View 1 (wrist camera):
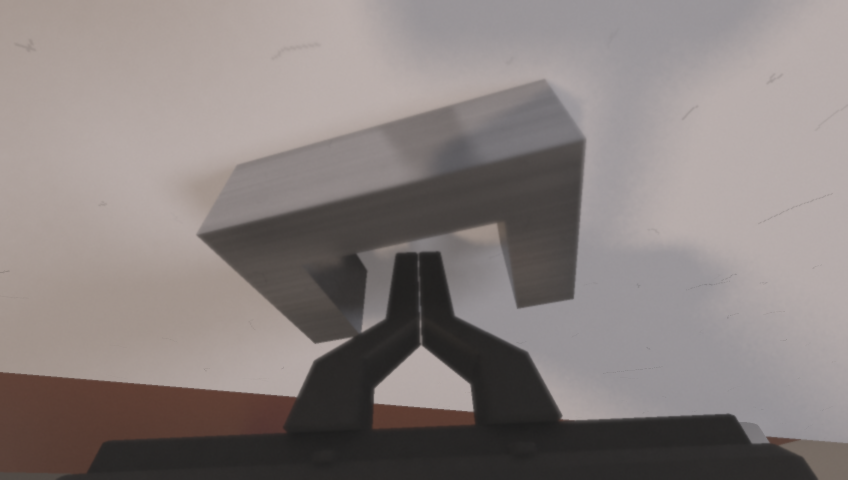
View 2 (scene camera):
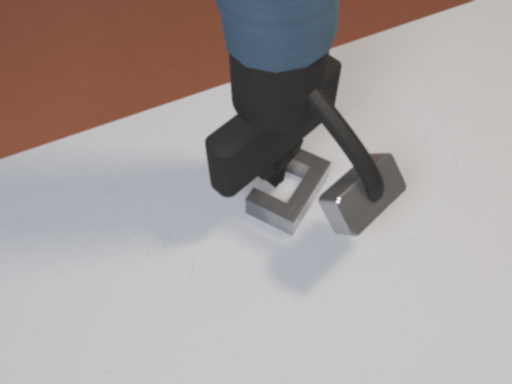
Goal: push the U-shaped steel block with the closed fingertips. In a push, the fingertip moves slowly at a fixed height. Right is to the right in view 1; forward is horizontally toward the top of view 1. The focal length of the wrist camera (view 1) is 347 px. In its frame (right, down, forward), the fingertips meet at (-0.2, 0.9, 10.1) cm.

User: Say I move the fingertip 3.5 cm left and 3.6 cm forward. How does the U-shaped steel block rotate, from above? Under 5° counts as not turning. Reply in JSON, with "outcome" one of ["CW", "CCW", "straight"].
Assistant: {"outcome": "CW"}

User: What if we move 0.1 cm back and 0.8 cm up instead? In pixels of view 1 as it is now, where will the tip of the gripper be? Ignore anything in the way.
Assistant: (419, 296)

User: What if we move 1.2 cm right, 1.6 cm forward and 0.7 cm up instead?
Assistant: (468, 251)

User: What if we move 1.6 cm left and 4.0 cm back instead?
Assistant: (377, 337)

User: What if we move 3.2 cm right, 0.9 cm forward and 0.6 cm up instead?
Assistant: (541, 262)

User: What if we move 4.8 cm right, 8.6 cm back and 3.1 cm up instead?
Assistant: (538, 456)
